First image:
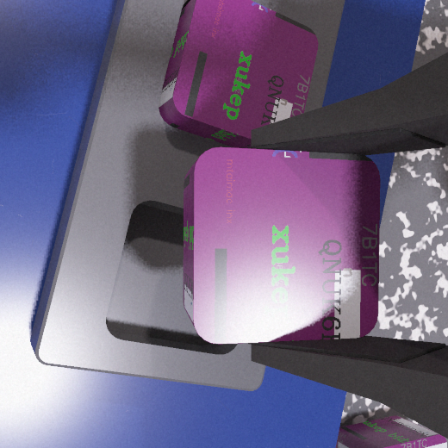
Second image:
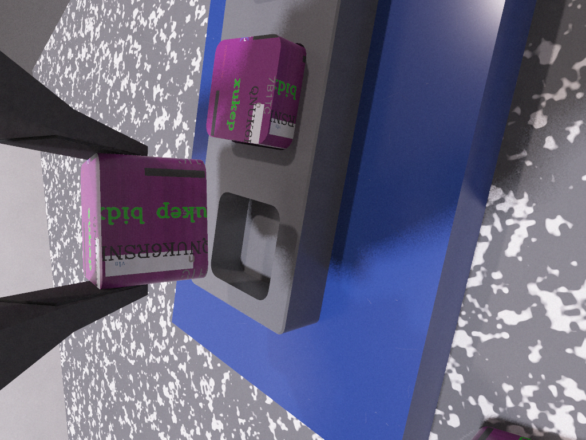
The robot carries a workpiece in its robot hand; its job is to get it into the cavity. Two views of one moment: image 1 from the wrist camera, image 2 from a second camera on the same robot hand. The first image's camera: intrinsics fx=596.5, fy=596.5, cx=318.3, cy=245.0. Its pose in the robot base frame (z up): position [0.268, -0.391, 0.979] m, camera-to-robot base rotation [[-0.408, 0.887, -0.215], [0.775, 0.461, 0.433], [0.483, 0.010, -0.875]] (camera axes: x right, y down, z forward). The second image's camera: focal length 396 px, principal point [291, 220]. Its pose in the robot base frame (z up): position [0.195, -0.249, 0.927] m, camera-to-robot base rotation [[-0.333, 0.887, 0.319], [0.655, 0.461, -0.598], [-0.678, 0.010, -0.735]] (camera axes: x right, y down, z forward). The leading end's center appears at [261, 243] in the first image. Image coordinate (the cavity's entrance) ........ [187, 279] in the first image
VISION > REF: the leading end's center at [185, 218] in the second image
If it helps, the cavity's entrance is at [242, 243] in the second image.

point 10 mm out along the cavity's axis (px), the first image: [199, 282]
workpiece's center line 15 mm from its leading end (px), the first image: [276, 244]
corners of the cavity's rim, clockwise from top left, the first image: [135, 195], [263, 230], [235, 357], [101, 336]
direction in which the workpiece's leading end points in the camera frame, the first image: [-0.28, -0.02, 0.96]
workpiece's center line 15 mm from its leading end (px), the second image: [135, 220]
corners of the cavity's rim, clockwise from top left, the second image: [220, 189], [281, 208], [266, 304], [209, 273]
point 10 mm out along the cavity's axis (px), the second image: [220, 245]
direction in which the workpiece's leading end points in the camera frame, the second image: [0.82, -0.02, 0.57]
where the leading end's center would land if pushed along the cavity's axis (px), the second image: [256, 218]
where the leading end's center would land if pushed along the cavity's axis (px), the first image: [217, 242]
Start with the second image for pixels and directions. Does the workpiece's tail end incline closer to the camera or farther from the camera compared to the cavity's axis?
farther
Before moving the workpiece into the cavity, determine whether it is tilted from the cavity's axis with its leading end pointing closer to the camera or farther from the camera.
closer
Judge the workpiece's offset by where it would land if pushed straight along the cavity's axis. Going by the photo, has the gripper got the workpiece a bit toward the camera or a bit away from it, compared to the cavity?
A bit toward the camera, 8 mm.
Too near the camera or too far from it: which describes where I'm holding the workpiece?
Too near the camera.
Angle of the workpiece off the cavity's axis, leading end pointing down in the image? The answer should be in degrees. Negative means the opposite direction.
0
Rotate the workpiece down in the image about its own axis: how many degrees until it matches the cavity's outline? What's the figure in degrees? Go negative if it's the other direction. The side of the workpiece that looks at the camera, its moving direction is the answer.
13
